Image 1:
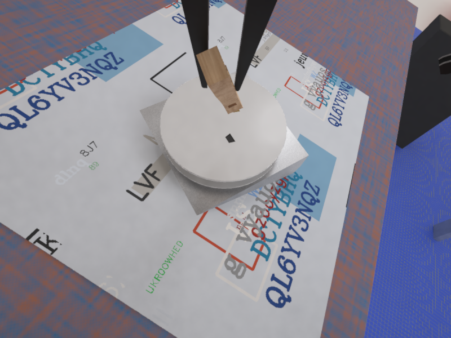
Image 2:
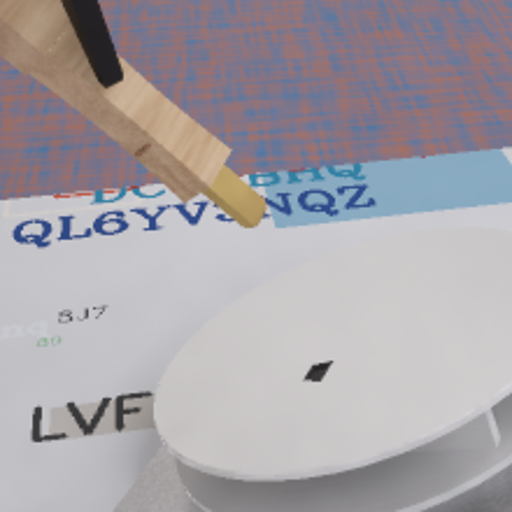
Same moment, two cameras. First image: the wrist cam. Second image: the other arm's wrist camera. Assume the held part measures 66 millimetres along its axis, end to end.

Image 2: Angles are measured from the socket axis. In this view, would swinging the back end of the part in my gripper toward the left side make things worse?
Yes
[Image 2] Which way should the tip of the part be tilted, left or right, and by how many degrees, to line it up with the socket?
Left, 26.5 degrees
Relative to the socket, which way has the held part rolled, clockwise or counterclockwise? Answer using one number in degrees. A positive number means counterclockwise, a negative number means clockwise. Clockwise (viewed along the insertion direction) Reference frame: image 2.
-10.1
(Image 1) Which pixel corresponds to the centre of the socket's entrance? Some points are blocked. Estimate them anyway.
(229, 138)
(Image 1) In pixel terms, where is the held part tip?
(235, 108)
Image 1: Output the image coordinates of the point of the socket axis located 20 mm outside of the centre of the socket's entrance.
(232, 123)
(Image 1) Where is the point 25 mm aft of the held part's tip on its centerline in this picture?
(229, 96)
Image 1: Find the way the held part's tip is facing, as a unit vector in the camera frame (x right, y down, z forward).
[0.16, 0.01, 0.99]
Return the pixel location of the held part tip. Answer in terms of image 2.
(258, 219)
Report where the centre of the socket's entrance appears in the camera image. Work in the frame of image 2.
(317, 371)
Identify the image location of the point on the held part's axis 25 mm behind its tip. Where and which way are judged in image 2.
(160, 135)
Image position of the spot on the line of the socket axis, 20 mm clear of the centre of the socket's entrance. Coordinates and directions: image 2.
(284, 289)
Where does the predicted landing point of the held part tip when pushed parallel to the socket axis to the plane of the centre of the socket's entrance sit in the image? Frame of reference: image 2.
(319, 371)
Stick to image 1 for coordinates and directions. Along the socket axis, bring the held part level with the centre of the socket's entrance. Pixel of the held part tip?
(230, 138)
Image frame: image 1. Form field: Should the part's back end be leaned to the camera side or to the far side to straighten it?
The back end should be leaned 25.0° to the far side.
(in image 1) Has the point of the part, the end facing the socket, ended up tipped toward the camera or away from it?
Away from it
